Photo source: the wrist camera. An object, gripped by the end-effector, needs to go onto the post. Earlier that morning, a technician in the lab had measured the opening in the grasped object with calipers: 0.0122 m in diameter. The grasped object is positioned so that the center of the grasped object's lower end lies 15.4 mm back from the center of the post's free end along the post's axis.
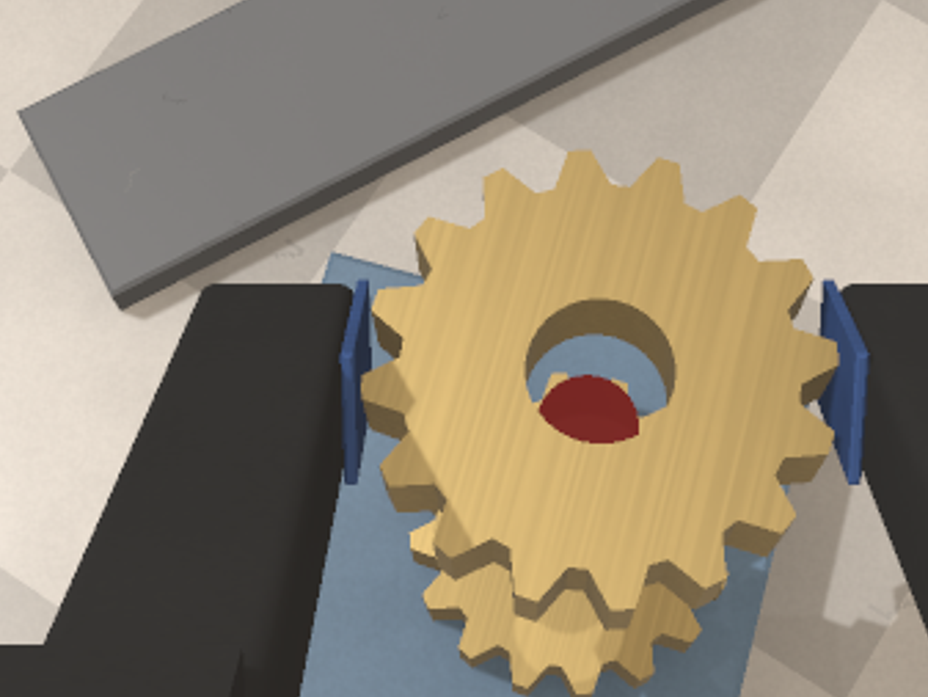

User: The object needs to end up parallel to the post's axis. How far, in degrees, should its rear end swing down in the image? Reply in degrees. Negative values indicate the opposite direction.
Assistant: 1
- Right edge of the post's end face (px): [639, 424]
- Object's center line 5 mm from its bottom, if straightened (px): [597, 387]
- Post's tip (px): [587, 424]
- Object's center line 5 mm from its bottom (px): [597, 386]
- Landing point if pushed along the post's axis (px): [588, 444]
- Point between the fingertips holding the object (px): [594, 339]
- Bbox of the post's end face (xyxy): [536, 375, 638, 475]
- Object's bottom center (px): [595, 402]

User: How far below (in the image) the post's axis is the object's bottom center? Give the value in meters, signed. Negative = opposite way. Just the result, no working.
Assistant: 0.0018

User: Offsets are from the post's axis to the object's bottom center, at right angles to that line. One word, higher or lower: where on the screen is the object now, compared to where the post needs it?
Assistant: lower
